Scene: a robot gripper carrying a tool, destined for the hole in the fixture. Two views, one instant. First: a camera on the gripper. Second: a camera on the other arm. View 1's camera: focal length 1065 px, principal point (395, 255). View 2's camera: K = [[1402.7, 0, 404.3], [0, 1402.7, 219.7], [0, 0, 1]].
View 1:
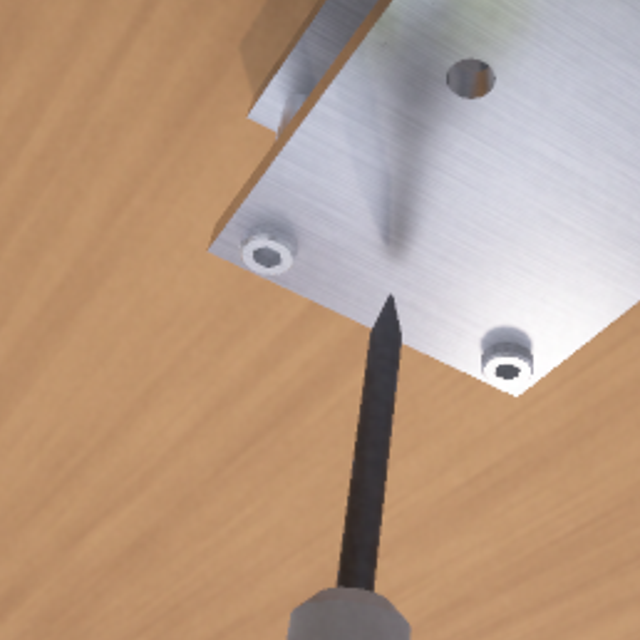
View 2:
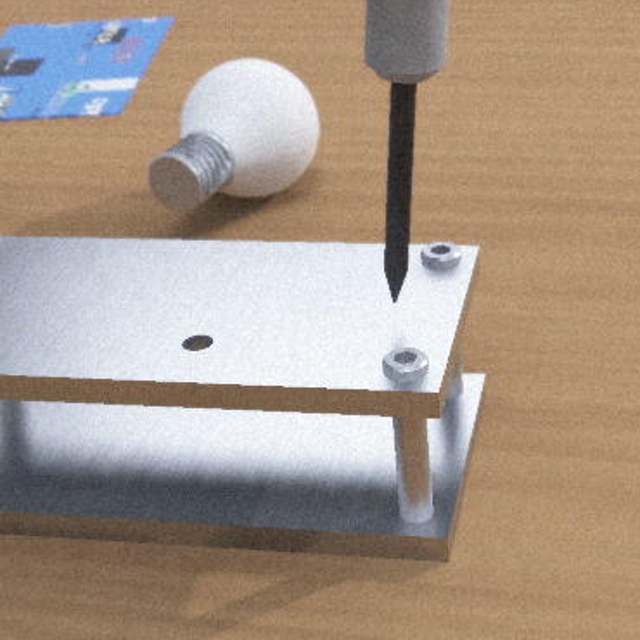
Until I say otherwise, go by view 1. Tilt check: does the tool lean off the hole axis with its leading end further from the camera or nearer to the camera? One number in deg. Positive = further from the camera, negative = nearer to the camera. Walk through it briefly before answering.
Leading end at (391, 295)
30 mm back along its center line: (360, 545)
If it were straight, that would be at (361, 529)
The difference has a component of 16.9 px further from the camera
At about 5.19 px/mm, that's 16.9 / 5.19 = 3.3 mm
Its back end leans asin(3.3 / 30) = 6° that way, so its leading end points nearer to the camera
So: -6

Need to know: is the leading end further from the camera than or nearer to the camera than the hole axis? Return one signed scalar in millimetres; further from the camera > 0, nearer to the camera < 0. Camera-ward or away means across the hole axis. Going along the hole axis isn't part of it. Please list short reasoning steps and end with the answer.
View 1: leading end at (391, 295), hole at (470, 79)
View 2: leading end at (394, 302), hole at (197, 342)
Let g be the gap along the axis, d the offset away from view 1's camera, and s the offset to the right in view 1
s ≈ -6.0 mm
In view 1 it looks 25.0 mm out along the axis: 0.59 g + 0.8 d + 0.04 s = 25.0
In view 2 it looks 1.4 mm out along the axis: 0.87 g + 0.06 d + 0.49 s = 1.4
Solving: g = 3.0 mm, d = 29.4 mm
So: 29.4
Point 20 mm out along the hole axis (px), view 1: (461, 223)
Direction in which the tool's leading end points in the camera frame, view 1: [0.10, -0.79, 0.61]
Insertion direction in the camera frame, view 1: [0.09, -0.72, 0.69]
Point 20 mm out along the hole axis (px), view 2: (179, 222)
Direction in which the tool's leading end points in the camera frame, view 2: [-0.04, 0.92, 0.40]
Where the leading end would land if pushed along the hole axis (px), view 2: (395, 319)
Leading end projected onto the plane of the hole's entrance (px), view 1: (393, 277)
